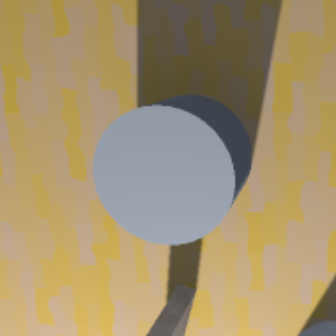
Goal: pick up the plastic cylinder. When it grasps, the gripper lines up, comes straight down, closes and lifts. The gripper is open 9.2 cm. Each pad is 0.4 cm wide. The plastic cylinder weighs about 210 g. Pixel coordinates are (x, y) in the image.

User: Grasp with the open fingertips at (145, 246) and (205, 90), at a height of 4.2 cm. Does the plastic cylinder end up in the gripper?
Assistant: Yes.
